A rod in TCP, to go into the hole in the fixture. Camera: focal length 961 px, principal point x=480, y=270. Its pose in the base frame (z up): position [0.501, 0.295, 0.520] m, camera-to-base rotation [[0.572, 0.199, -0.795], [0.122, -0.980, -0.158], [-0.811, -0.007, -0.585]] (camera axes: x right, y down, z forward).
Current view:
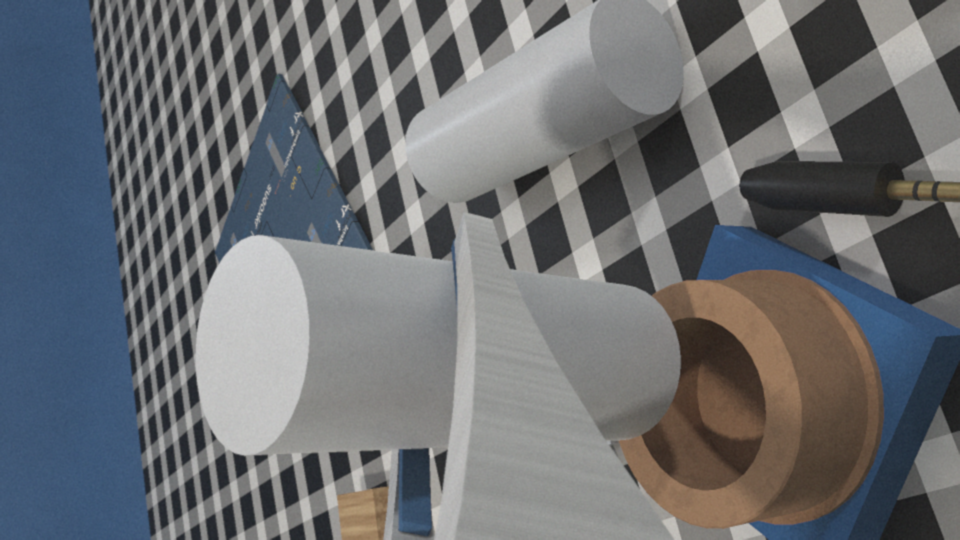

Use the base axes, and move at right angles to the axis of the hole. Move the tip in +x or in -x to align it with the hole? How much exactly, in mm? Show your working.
Move down in the image ≈ 8.7 mm, along [0.35, -0.94, 0.00]
Move away from the camera ≈ -9.0 mm, along [-0.94, -0.35, 0.00]
x: 8.7 × 0.35 + -9.0 × -0.94 = 11.5 mm
Answer: 11.5 mm +x
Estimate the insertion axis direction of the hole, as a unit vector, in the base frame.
[0.00, 0.00, -1.00]
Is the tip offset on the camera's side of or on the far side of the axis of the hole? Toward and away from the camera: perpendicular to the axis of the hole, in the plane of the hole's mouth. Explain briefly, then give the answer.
Tip at x=615, y=361, hole at x=695, y=403
Gap along the axis ≈ 10.0 mm
Pushed straight in, it lands at x=653, y=359
Its miss has a component of 36.0 px away from the camera
Scale that way ≈ 3.98 px/mm
Offset = 36.0 / 3.98 = 9.0 mm
Answer: far side
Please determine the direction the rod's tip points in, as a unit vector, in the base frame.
[-0.11, -0.11, -0.99]
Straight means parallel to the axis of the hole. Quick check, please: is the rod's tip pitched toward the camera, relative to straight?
No
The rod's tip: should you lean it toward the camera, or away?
toward
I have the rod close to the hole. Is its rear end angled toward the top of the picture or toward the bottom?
Top
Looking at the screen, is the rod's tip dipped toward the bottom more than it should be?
Yes
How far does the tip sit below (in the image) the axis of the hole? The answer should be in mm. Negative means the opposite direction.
-8.7
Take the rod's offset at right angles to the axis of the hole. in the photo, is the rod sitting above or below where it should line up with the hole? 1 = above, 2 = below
1
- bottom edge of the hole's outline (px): x=705, y=490
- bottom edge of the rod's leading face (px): x=620, y=440
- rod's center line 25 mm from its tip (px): x=521, y=357
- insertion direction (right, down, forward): [0.81, 0.01, 0.59]
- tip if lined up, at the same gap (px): x=656, y=407
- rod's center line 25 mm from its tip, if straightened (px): x=508, y=369
